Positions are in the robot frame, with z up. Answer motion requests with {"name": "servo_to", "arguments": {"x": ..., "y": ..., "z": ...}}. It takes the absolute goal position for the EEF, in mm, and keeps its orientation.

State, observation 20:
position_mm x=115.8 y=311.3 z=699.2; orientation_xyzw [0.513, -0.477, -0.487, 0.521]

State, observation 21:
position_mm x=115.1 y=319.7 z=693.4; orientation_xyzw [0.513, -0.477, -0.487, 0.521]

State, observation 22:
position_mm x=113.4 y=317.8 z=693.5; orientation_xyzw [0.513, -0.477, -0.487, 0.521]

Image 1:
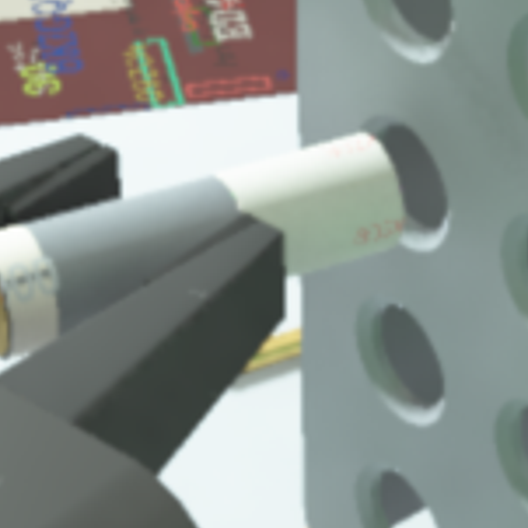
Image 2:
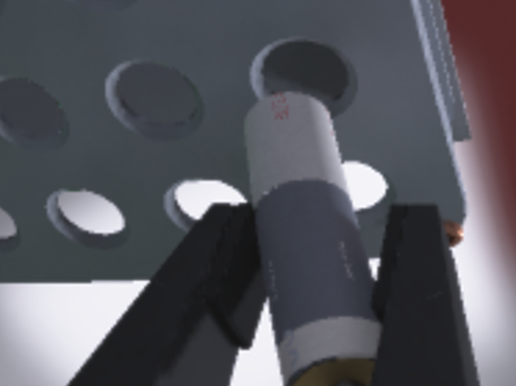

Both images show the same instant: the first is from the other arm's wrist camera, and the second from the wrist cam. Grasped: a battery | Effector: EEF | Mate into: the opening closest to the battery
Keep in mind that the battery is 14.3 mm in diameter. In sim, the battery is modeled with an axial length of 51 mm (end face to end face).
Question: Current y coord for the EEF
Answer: 317.8

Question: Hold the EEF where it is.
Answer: {"name": "servo_to", "arguments": {"x": 113.4, "y": 317.8, "z": 693.5}}

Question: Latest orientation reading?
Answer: [0.513, -0.477, -0.487, 0.521]

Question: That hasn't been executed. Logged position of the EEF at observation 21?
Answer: x=115.1 y=319.7 z=693.4
